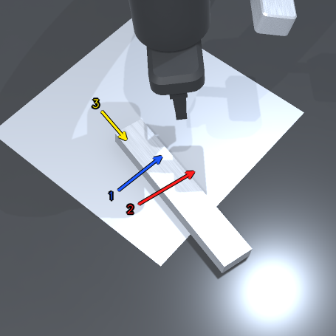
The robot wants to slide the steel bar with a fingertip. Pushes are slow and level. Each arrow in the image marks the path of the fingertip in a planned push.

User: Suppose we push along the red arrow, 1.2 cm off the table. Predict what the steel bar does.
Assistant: It slides, and turns clockwise by about 30° (seen from above).
